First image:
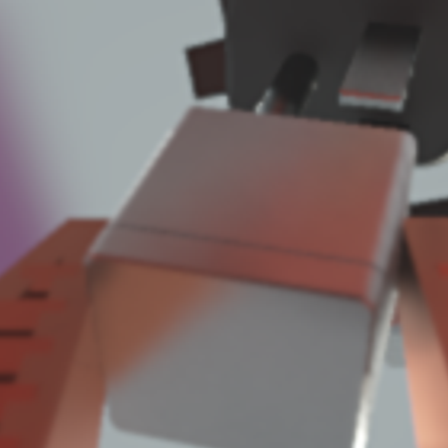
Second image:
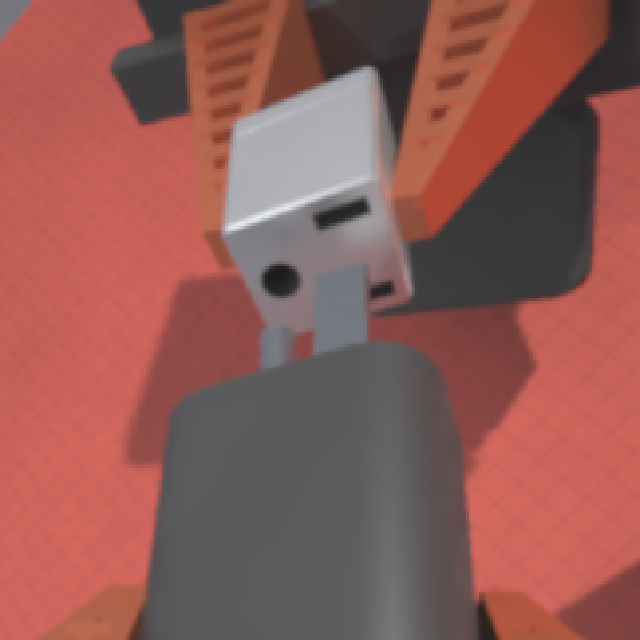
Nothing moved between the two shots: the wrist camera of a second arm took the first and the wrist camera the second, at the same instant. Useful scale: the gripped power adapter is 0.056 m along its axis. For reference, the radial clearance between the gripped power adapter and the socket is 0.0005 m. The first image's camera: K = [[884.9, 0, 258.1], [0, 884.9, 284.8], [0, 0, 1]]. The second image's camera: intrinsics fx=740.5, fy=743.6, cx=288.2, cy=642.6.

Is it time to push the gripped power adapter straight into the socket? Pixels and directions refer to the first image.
Yes. It's lined up and straight, so guide it straight in.
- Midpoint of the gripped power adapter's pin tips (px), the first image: (317, 150)
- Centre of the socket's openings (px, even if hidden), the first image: (295, 205)
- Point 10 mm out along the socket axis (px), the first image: (315, 153)
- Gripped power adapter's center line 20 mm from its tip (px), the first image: (349, 70)
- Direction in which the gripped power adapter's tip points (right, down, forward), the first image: [-0.25, 0.61, -0.75]
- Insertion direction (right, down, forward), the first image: [-0.25, 0.61, -0.75]
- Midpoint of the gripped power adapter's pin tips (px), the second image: (319, 323)
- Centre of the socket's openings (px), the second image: (320, 268)
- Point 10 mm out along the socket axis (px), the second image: (319, 320)
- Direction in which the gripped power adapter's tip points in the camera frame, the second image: [0.03, -0.90, 0.44]
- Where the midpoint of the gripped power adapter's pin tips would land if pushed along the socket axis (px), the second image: (320, 267)
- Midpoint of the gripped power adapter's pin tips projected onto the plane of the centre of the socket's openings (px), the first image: (295, 205)
